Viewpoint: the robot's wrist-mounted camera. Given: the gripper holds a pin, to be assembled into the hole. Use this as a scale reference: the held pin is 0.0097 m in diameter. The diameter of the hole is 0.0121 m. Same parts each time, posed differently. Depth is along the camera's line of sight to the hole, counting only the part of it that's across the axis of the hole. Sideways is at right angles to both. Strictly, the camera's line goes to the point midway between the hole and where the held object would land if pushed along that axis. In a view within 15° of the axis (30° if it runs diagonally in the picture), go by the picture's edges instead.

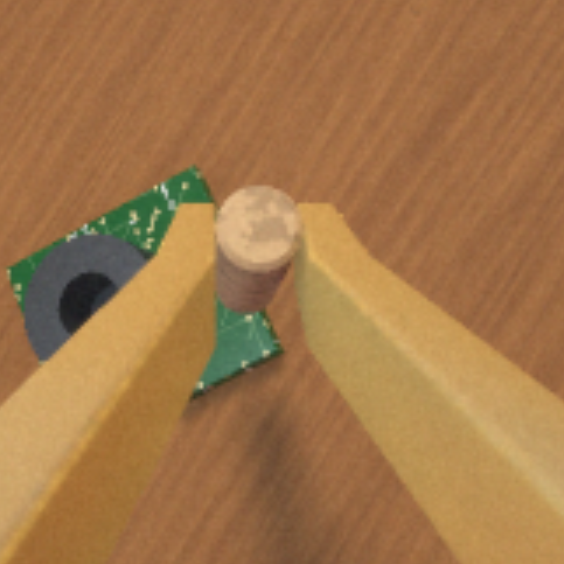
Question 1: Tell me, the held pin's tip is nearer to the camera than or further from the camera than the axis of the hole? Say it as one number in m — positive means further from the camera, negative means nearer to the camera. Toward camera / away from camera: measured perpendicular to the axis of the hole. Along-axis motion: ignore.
-0.0296
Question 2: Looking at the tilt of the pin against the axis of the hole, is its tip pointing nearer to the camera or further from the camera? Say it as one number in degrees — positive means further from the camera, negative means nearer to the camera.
18
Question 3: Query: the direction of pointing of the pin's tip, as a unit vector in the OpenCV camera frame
[0.00, 0.24, 0.97]

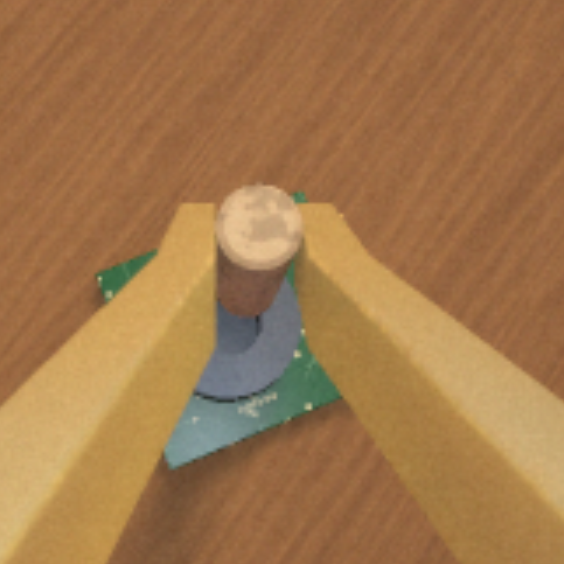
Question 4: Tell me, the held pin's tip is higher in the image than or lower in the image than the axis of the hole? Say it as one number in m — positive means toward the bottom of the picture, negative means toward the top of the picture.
-0.0028
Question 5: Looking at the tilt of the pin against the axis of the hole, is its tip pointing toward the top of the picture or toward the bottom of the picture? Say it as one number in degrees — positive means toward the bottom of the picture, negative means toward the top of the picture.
-2
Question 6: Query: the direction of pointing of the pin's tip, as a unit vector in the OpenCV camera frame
[0.00, 0.25, 0.97]

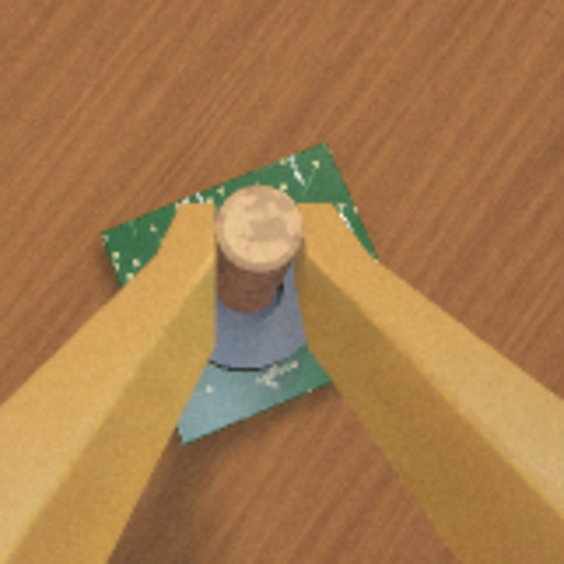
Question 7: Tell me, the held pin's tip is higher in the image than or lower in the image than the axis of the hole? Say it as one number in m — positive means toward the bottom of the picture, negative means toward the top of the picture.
0.0000
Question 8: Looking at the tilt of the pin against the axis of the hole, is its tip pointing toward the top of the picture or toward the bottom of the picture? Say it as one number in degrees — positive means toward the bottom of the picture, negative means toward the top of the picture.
0
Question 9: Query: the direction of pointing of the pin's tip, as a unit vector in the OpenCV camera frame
[0.00, 0.24, 0.97]

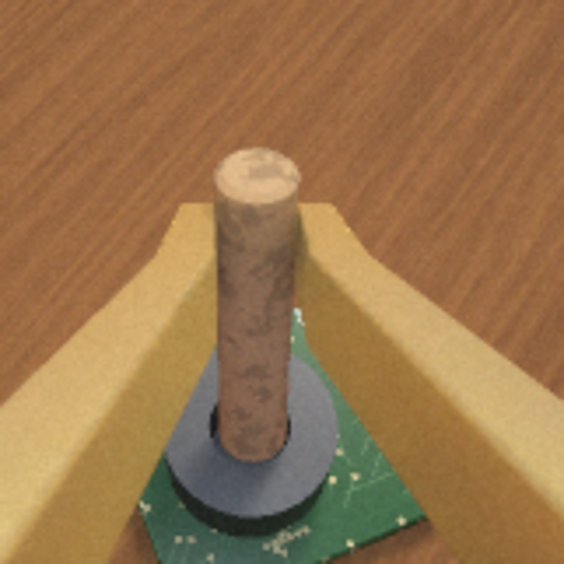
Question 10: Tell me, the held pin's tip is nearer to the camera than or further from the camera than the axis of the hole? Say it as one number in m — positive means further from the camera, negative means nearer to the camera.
-0.0019
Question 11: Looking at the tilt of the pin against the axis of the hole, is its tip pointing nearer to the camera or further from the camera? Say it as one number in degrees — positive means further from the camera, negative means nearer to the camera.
-18
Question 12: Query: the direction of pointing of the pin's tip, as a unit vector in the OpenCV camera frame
[0.01, 0.76, 0.65]

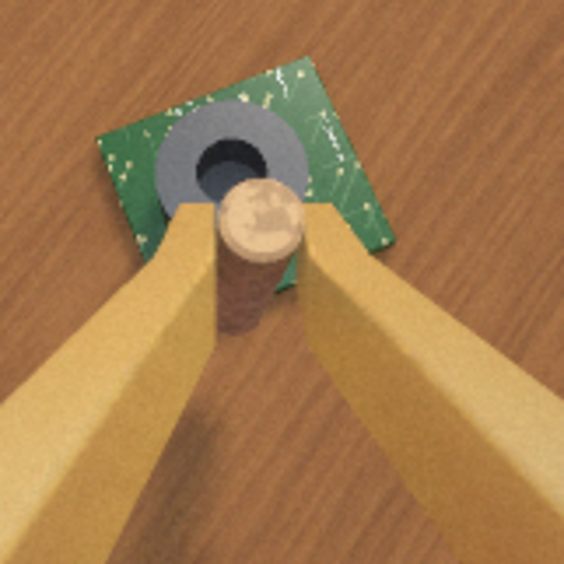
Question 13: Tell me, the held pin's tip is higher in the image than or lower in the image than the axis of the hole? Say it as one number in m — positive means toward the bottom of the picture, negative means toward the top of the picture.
0.0239
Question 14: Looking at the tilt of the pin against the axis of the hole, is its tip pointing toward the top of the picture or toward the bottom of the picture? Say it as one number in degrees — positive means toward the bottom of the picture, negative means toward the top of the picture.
2
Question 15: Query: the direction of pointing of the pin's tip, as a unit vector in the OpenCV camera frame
[-0.05, 0.32, 0.95]

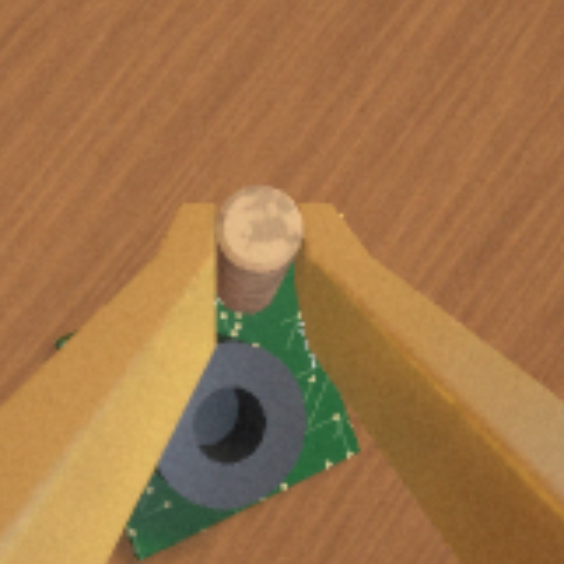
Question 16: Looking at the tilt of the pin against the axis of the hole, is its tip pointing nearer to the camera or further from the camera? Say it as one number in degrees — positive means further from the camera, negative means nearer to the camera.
20
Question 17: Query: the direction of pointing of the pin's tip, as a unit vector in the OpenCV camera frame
[0.00, 0.24, 0.97]

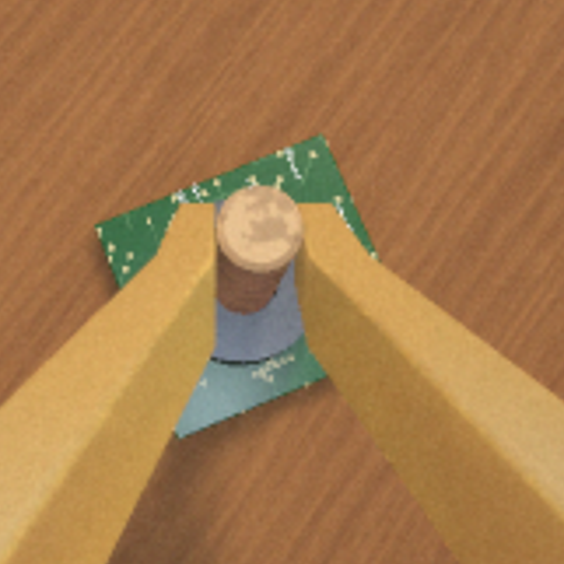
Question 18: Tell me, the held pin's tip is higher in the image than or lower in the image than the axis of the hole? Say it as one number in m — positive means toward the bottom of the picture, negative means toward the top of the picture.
0.0010
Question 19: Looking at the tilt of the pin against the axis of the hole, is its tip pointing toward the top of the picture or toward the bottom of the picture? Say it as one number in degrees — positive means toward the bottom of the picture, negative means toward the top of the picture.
0
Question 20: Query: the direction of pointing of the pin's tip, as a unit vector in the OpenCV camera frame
[-0.01, 0.24, 0.97]

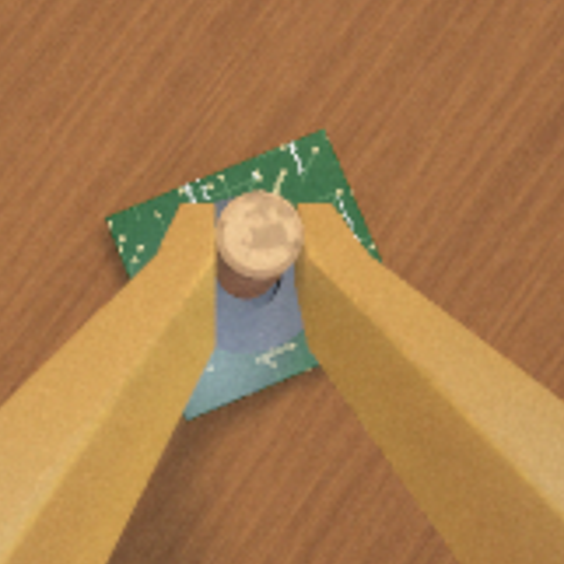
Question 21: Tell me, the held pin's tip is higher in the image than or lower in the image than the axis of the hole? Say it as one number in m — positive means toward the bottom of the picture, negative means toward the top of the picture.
-0.0003
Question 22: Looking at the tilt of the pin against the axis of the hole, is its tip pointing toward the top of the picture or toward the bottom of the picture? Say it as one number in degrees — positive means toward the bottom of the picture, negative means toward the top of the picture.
1
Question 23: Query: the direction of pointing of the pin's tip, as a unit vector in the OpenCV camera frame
[0.00, 0.17, 0.98]
